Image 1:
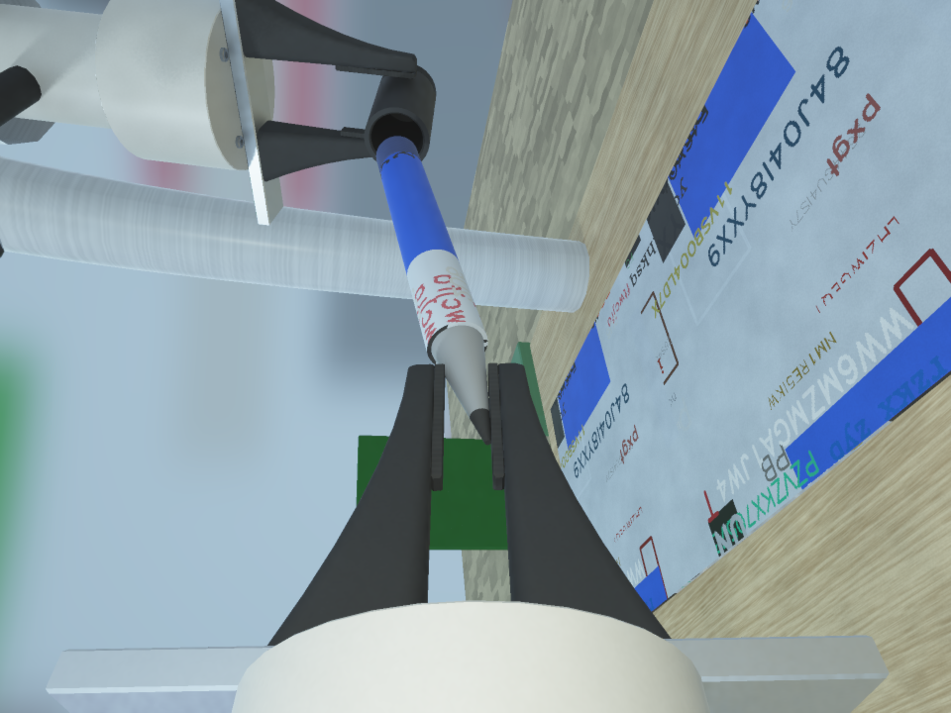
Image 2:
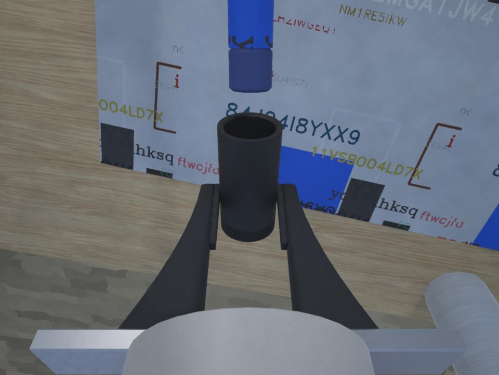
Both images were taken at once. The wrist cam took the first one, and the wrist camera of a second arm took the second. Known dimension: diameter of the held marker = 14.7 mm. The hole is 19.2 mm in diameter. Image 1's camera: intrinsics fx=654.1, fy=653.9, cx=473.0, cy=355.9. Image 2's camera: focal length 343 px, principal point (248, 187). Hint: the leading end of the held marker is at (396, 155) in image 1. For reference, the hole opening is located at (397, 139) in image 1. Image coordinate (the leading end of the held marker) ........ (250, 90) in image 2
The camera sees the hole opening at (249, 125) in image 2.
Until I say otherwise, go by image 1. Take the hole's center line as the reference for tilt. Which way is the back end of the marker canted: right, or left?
It's canted right.

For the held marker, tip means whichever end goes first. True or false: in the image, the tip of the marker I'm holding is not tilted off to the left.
False

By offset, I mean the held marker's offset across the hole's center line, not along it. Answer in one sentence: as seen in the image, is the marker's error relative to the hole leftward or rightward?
Its error is rightward.

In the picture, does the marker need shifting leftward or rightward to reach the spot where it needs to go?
It needs shifting leftward.

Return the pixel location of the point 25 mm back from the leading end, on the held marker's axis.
(407, 188)

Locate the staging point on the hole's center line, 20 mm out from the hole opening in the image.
(391, 164)

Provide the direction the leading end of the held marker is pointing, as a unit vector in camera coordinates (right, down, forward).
[-0.22, -0.65, 0.73]

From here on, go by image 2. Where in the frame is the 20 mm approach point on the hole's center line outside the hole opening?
(251, 70)

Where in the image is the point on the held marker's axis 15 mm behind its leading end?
(250, 43)

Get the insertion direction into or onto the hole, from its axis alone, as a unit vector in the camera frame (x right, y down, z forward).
[-0.02, 0.81, 0.59]

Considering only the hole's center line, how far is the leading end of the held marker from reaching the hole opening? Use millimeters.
13 mm

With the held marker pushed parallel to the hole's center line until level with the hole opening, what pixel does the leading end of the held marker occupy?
(249, 124)

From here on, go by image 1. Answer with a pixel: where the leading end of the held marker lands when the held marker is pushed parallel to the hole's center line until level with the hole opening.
(400, 139)
